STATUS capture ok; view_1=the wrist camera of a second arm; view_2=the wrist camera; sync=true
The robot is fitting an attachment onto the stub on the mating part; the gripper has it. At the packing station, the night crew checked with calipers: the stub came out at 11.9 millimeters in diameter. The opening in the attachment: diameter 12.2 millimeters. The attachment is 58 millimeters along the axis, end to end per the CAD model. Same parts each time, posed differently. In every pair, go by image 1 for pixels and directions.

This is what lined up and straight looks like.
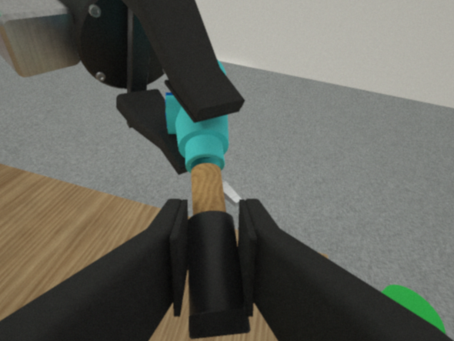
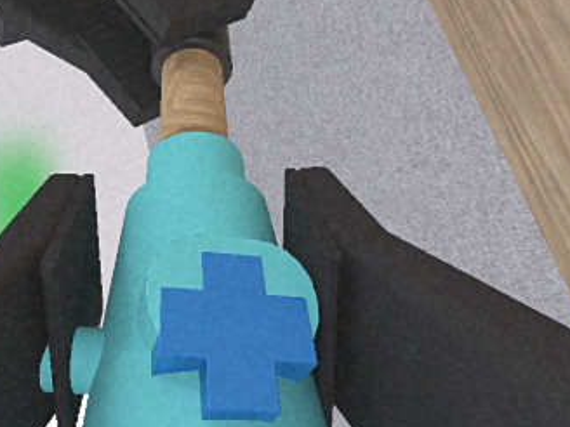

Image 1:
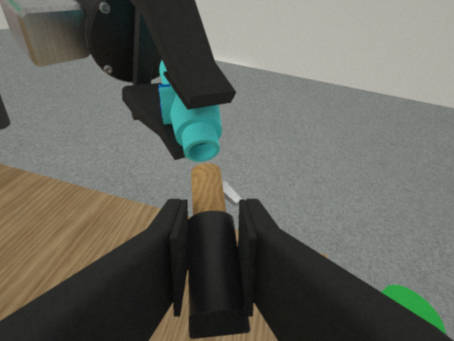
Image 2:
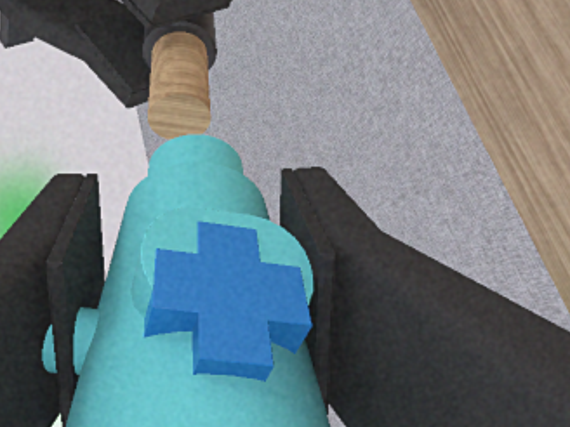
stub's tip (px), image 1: [206, 172]
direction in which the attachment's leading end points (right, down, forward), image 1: [0.17, 0.82, -0.55]

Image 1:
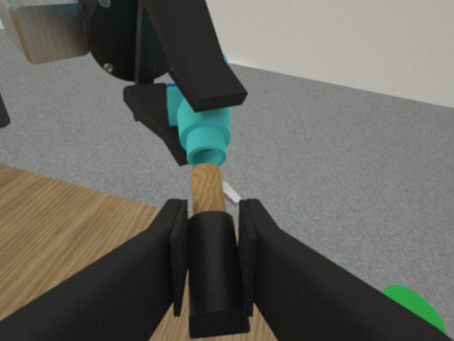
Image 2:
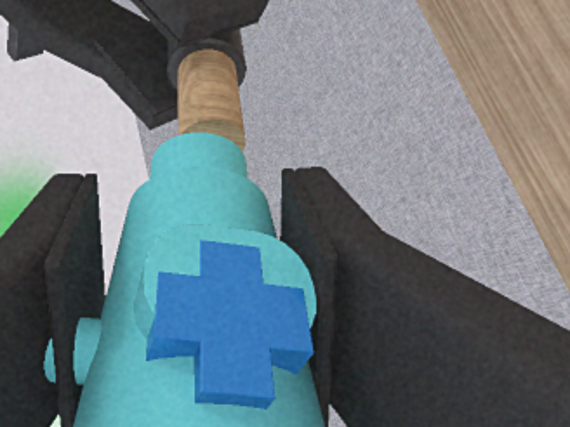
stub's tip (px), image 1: [206, 172]
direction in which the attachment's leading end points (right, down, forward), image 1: [0.07, 0.82, -0.56]
